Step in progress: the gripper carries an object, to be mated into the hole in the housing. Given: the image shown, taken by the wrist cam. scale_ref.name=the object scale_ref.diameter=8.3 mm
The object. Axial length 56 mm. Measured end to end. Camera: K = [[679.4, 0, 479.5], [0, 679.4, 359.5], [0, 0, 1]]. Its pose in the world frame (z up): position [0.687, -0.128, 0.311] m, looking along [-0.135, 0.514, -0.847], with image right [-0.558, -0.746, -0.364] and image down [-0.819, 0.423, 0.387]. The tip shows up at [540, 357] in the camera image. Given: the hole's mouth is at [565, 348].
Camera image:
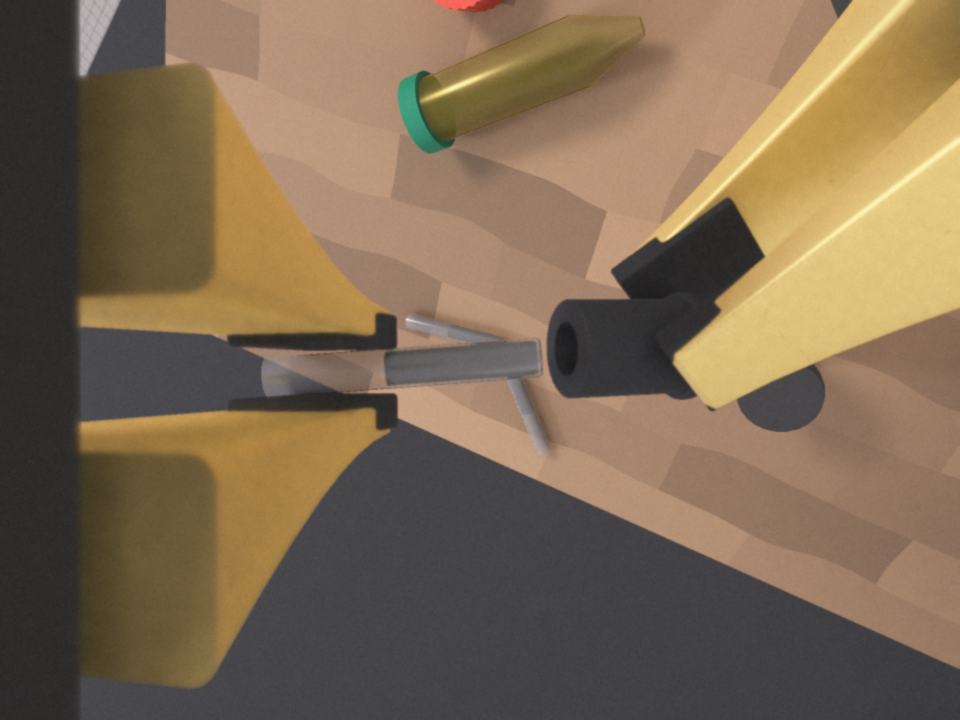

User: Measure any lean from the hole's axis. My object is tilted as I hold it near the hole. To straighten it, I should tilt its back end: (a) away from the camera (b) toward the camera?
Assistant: b
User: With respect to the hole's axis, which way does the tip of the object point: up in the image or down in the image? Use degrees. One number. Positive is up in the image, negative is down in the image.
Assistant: +3
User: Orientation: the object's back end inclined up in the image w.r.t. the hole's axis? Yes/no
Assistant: no
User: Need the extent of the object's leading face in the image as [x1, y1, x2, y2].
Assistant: [538, 339, 542, 375]
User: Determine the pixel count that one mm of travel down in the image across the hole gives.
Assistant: 4.7
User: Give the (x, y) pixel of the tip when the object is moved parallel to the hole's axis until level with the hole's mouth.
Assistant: [569, 356]
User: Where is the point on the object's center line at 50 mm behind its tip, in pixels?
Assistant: [298, 375]
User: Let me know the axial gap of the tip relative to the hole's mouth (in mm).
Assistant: 6.5 mm
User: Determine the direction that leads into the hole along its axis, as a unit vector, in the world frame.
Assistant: [-0.55, -0.56, -0.62]
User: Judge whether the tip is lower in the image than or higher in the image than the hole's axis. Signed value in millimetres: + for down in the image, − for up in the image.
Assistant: +1.6
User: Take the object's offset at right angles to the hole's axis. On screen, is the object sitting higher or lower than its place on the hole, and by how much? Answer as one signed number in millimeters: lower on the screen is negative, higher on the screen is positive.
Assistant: -1.6 mm
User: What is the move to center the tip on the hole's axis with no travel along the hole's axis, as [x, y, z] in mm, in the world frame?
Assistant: [1.4, 0.6, -1.7]
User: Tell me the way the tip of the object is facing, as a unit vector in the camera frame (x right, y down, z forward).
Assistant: [1.00, -0.07, -0.01]
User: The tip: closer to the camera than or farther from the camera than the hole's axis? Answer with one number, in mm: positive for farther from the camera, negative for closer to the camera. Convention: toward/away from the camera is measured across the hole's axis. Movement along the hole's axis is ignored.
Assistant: -1.7
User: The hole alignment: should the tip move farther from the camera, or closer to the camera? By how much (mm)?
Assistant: farther, 1.7 mm
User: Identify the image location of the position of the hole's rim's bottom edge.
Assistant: [566, 376]
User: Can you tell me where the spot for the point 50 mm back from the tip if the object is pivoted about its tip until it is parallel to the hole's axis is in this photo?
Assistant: [288, 364]
